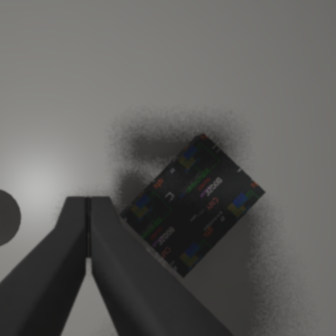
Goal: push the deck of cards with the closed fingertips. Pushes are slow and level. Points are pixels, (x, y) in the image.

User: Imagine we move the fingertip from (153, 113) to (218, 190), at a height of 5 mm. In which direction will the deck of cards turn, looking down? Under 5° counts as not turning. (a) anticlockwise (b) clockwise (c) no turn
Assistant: b
